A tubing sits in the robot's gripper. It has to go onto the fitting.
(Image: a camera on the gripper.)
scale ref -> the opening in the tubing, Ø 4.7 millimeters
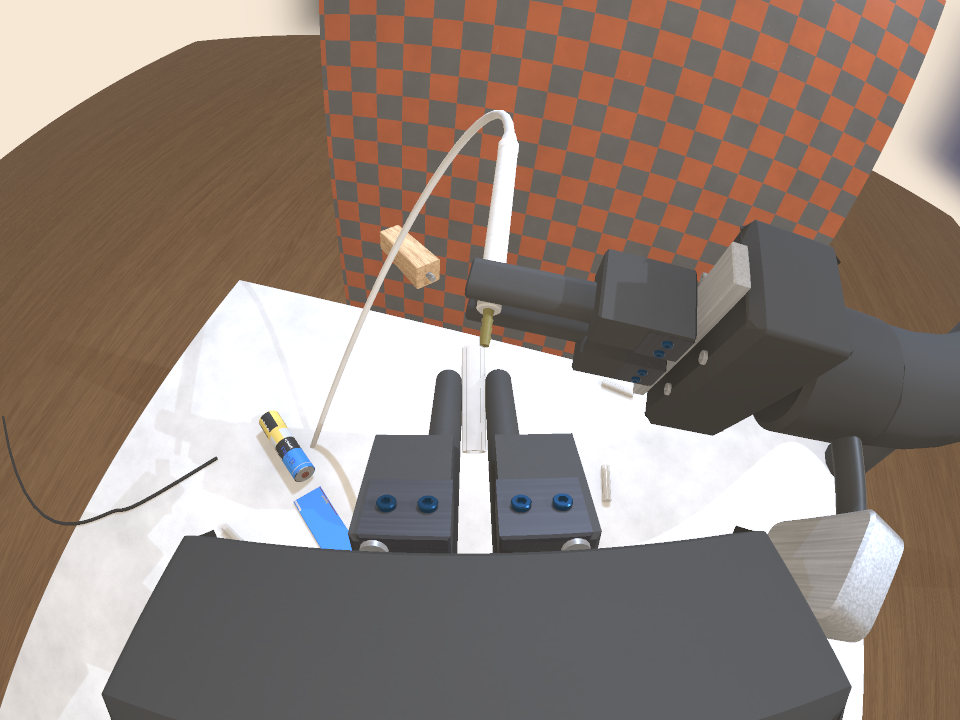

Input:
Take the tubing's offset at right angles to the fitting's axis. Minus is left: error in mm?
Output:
-3.6 mm

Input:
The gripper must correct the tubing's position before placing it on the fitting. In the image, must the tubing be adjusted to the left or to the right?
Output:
To the right

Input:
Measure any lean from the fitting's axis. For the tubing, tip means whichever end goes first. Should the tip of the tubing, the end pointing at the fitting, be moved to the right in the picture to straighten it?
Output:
Yes

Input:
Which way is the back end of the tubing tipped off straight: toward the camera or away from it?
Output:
The back end is tipped away from the camera.

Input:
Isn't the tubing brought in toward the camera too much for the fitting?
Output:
Yes
